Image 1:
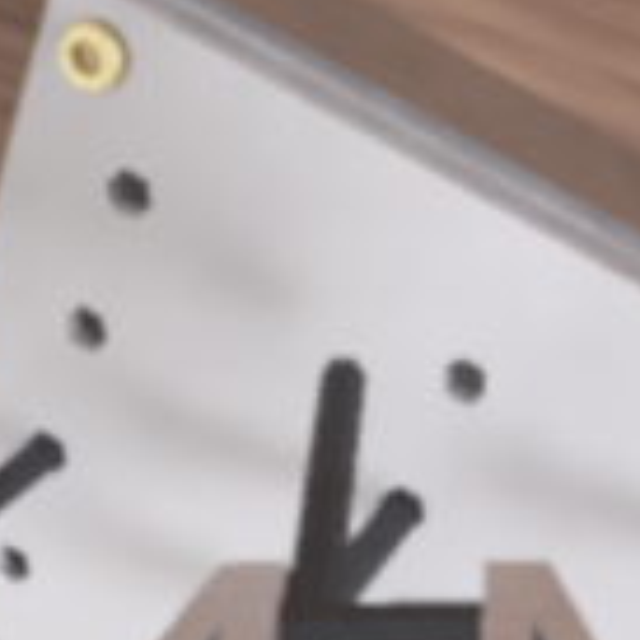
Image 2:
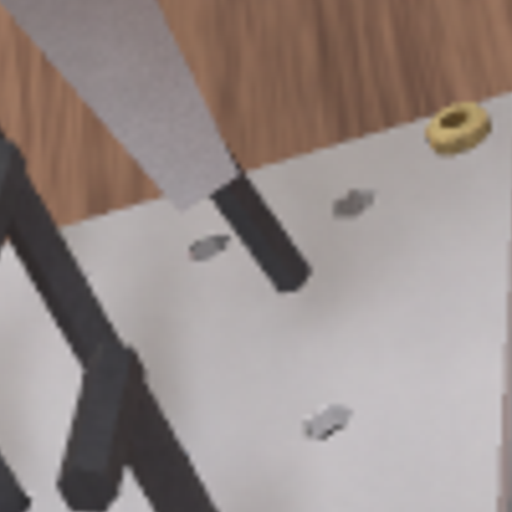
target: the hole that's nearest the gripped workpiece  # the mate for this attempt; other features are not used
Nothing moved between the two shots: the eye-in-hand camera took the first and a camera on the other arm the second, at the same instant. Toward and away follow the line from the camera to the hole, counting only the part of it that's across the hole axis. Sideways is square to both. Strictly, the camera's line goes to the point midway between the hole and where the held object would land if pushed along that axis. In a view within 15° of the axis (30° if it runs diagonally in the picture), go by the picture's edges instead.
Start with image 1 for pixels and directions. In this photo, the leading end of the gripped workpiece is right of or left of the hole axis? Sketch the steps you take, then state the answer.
Tip at [344, 373], hole at [463, 381]
Gap along the axis ≈ 9.1 mm
Pushed straight in, it lands at [383, 334]
Its miss has a component of 79.1 px left
Scale that way ≈ 10.77 px/mm
Offset = 79.1 / 10.77 = 7.3 mm
Answer: left
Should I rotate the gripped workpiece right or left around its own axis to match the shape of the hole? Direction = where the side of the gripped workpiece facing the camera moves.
right
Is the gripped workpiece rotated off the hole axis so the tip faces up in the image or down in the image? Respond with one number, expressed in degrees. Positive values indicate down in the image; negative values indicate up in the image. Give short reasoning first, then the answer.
Tip at [344, 373]
30 mm back along its center line: [314, 597]
If it were straight, that would be at [177, 534]
The difference has a component of 57.2 px down in the image
At about 12.69 px/mm, that's 57.2 / 12.69 = 4.5 mm
Its tail end leans asin(4.5 / 30) = 9° that way, so its tip points up in the image
Answer: -9
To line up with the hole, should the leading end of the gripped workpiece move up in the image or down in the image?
down
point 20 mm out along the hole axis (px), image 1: [380, 477]
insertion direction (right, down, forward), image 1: [0.29, -0.46, 0.84]
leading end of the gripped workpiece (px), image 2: [292, 276]
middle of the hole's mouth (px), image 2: [325, 421]
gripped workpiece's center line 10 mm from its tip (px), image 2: [239, 202]
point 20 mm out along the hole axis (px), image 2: [224, 218]
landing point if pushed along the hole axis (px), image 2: [335, 364]
